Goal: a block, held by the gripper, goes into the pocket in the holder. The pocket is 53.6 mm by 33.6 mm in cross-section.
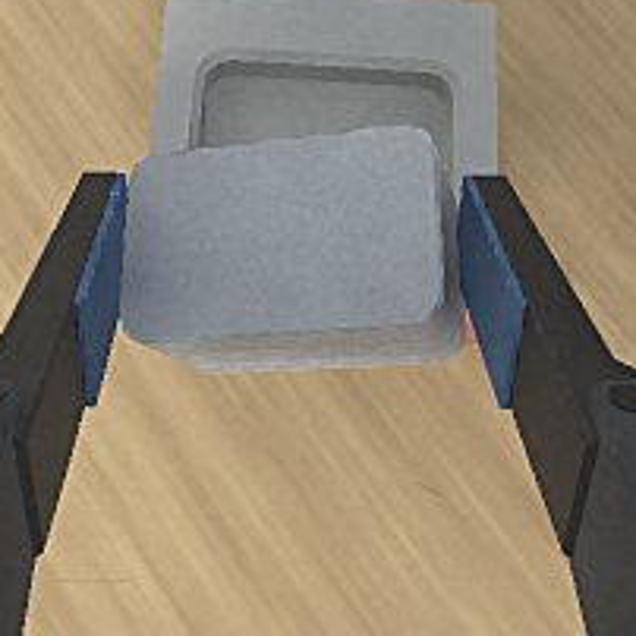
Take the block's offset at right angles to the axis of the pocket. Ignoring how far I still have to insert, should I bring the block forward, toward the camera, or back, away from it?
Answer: I should bring it back.
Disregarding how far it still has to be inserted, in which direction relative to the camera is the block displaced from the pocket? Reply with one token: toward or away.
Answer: toward
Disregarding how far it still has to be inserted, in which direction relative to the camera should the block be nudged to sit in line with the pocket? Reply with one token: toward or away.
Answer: away
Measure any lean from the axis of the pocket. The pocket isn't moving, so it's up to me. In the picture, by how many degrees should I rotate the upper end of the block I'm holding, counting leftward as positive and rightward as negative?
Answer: -18°
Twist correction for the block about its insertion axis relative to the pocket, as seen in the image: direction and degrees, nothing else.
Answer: clockwise 3°
